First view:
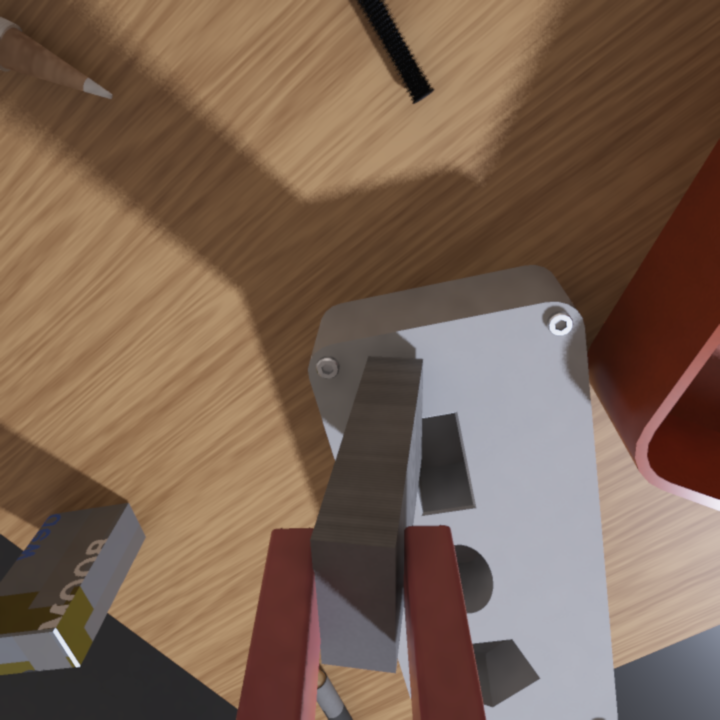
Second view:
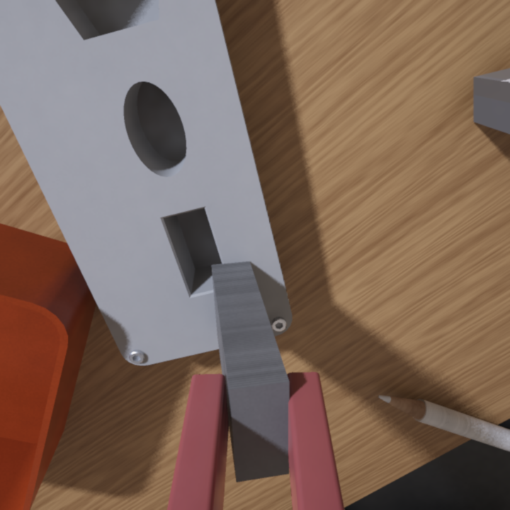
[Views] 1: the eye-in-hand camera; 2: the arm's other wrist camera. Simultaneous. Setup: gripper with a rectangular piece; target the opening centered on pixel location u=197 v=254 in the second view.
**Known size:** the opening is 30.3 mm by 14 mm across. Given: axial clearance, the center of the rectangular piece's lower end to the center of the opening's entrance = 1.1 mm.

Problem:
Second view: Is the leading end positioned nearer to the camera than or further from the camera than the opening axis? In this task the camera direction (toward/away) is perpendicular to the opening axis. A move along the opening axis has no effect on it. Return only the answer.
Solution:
Further
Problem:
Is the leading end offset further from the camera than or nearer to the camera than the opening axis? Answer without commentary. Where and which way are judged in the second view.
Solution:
Further
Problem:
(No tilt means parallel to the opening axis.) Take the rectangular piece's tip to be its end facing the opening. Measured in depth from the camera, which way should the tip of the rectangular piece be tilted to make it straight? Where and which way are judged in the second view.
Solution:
Toward the camera
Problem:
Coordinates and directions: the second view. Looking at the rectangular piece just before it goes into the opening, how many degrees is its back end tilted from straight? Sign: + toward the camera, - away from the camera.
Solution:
+1.6°
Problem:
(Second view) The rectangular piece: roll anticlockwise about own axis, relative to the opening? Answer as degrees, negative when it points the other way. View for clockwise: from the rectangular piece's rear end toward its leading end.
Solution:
-12.0
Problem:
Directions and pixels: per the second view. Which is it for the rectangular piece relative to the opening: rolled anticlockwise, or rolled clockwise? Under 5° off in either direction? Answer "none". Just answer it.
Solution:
Clockwise
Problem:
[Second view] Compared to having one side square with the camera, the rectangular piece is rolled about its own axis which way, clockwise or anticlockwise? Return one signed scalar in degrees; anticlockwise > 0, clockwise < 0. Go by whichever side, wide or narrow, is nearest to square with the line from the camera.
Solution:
-7.2
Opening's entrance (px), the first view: (438, 466)
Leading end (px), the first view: (395, 409)
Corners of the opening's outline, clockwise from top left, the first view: (400, 423), (455, 414), (473, 506), (422, 514)
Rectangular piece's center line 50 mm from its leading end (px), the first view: (365, 562)
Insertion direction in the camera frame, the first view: [0.06, -0.46, 0.89]
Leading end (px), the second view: (232, 300)
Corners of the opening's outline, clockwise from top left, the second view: (162, 219), (204, 208), (229, 287), (190, 296)
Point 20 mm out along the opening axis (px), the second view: (192, 284)
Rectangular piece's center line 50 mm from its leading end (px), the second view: (254, 402)
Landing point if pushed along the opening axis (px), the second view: (232, 298)
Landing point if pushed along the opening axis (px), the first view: (395, 407)
